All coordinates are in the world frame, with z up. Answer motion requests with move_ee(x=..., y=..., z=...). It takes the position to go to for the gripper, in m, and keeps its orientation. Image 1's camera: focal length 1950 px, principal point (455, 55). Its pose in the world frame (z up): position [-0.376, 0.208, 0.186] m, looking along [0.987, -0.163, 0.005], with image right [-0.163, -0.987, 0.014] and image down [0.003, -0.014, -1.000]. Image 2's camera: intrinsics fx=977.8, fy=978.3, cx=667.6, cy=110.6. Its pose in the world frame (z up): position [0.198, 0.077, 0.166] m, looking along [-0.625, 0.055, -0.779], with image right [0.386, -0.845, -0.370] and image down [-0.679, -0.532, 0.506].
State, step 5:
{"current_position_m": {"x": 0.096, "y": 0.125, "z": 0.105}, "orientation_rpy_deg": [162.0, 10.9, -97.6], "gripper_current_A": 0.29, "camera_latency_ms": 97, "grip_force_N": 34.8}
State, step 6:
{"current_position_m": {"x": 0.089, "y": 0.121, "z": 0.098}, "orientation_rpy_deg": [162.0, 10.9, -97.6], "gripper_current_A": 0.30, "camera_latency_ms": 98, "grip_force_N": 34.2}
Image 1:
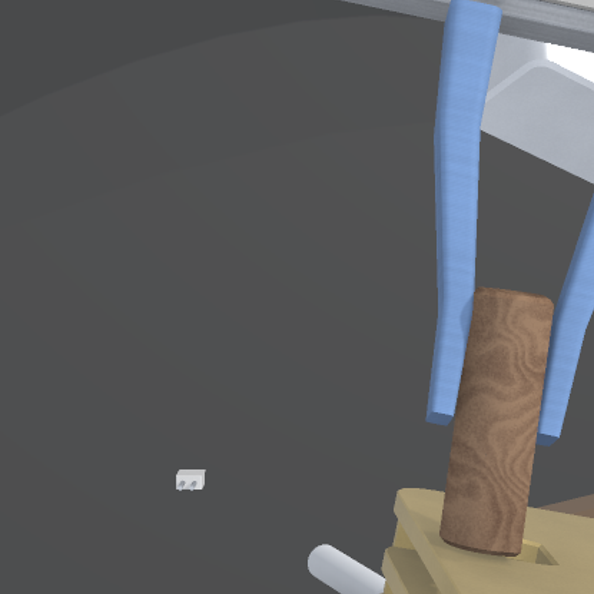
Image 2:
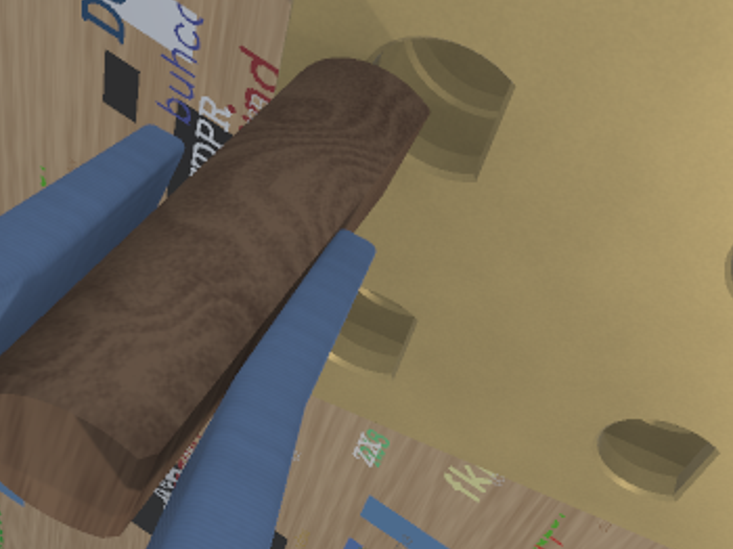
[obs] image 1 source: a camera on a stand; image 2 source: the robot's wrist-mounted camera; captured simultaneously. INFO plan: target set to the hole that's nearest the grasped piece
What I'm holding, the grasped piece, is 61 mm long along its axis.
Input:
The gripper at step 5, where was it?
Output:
{"x": 0.096, "y": 0.125, "z": 0.105}
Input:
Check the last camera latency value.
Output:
98 ms
